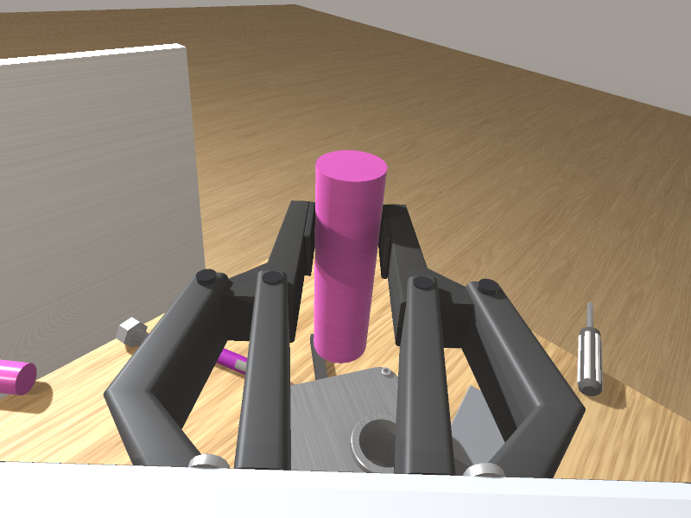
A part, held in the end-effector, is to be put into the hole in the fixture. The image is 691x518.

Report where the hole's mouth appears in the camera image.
(384, 442)

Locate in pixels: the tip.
(340, 342)

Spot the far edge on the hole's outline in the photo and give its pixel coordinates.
(388, 420)

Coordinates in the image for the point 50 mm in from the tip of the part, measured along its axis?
(346, 238)

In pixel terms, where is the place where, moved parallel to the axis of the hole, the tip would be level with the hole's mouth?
(330, 400)

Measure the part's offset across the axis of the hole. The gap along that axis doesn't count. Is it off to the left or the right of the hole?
left

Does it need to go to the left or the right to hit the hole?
right

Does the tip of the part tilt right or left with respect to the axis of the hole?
Right

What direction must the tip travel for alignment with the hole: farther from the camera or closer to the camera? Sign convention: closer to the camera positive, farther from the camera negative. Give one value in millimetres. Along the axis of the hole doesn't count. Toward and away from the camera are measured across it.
12.7

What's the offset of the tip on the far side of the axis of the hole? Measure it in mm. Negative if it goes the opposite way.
12.7

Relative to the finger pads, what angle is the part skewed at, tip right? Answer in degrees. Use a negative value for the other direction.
-1
